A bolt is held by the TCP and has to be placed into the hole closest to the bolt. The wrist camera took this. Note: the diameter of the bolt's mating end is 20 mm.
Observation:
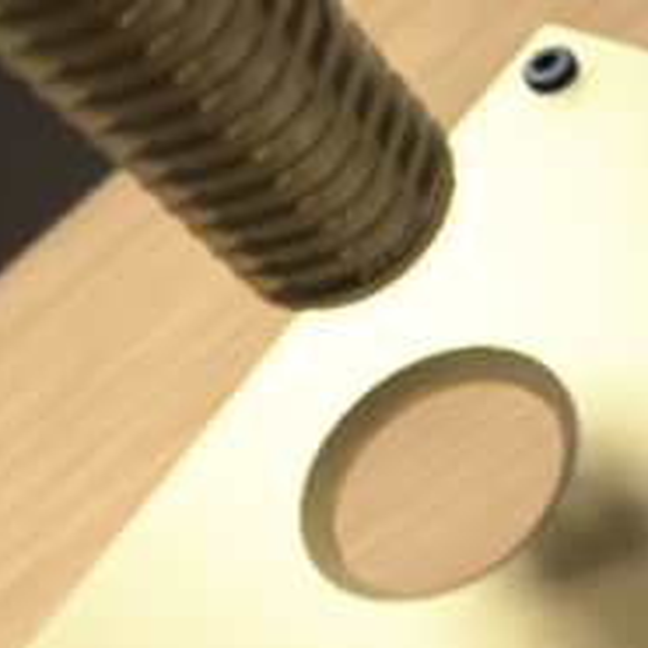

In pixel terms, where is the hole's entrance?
(434, 469)
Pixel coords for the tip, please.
(345, 208)
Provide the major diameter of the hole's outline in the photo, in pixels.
262 px
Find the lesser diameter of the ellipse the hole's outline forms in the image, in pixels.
186 px
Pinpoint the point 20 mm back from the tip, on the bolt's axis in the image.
(207, 61)
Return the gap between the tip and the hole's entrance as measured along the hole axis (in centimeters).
1.7 cm
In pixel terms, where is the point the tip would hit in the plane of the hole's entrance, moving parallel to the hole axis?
(446, 339)
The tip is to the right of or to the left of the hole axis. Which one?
Right
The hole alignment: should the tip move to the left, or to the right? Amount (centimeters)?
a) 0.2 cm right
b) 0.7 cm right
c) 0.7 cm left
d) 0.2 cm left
c
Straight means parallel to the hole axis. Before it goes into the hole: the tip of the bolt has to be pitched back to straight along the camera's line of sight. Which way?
Toward the lens
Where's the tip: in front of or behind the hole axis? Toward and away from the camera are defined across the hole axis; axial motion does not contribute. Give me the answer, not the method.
Behind
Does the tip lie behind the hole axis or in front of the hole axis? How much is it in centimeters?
Behind, 1.1 cm
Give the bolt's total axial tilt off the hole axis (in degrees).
10 deg
